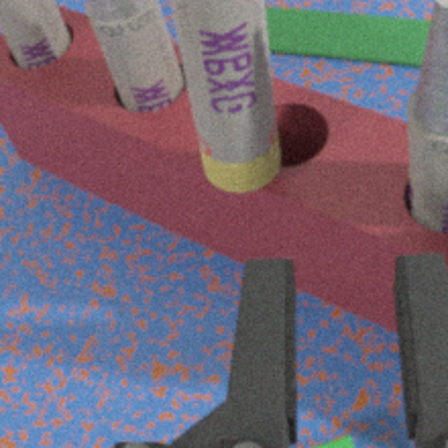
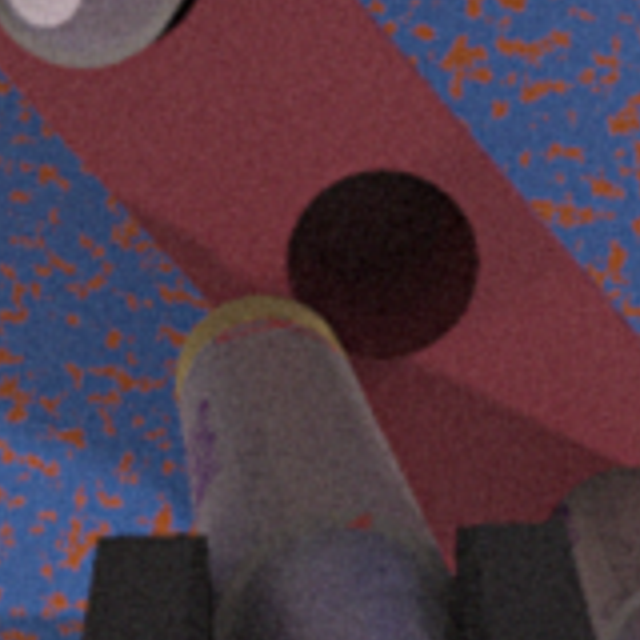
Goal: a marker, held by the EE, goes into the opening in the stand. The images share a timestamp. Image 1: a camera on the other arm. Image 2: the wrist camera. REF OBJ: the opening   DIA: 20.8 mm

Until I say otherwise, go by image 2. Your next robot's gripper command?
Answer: Swing the marker's tail end 5° left, pivoting on its leading end. Move the marker 0.013 m right and 0.010 m up in the image. Then push it straight in.
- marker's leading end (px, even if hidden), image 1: (242, 165)
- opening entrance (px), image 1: (286, 134)
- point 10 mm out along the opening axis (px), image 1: (280, 107)
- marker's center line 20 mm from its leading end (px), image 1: (232, 103)
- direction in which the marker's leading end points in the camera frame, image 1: [0.01, 0.63, 0.77]
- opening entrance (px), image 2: (382, 265)
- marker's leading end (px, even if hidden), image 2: (259, 375)
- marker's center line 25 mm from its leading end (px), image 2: (281, 445)
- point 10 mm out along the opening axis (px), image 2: (387, 286)
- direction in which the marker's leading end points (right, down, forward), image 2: [-0.12, -0.25, 0.96]
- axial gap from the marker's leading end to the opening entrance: 0.007 m
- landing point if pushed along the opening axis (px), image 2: (260, 359)
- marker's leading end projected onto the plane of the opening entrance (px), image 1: (247, 182)
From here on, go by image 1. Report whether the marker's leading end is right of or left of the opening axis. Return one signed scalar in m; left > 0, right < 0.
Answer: 0.012
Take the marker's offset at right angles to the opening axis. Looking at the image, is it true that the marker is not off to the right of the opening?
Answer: Yes
